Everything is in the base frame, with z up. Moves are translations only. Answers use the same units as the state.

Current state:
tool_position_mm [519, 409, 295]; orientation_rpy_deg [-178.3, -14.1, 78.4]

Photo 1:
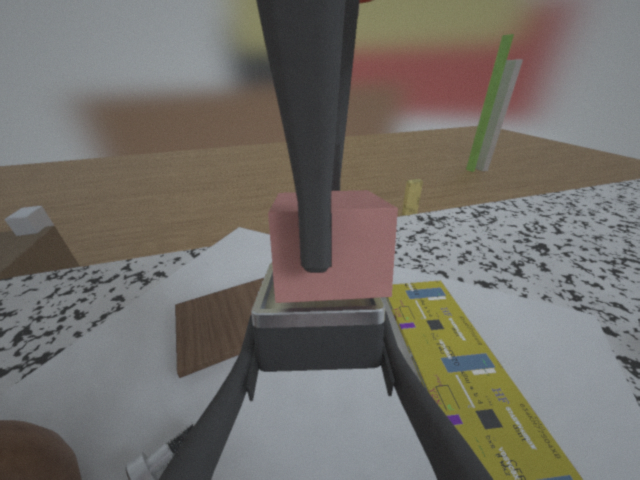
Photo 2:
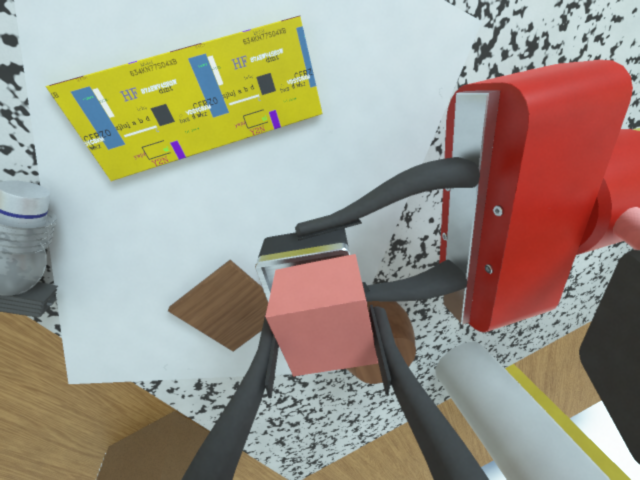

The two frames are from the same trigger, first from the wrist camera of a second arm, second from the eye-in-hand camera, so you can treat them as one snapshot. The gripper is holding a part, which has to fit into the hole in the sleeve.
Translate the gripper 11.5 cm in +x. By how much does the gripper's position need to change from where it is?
[115, 0, 0]
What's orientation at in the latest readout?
[-178.3, -14.1, 78.4]
